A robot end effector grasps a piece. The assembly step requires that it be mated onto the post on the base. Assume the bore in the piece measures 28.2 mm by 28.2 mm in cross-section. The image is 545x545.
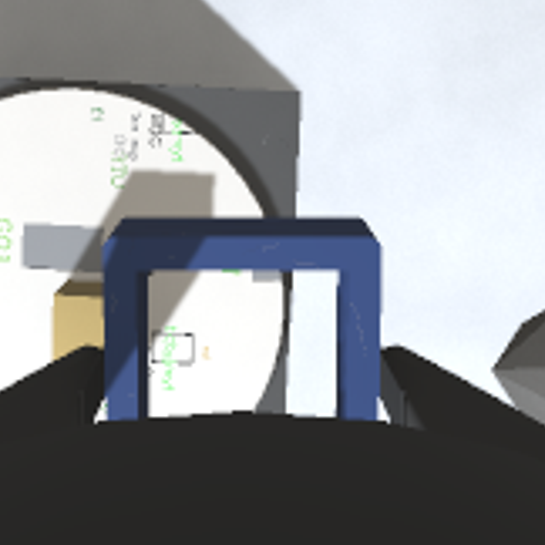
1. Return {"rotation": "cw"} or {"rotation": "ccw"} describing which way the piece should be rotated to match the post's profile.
{"rotation": "cw"}

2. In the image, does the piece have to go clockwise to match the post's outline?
Yes.

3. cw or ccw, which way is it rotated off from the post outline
ccw

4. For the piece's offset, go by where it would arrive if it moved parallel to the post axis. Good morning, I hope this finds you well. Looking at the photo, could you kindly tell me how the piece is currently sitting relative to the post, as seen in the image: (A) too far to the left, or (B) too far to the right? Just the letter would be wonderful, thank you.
B

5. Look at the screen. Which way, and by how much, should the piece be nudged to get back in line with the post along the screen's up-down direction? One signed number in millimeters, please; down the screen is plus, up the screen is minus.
+19 mm

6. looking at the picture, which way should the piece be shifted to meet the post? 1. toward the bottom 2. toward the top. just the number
1

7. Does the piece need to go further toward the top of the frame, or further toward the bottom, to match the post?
Further toward the bottom
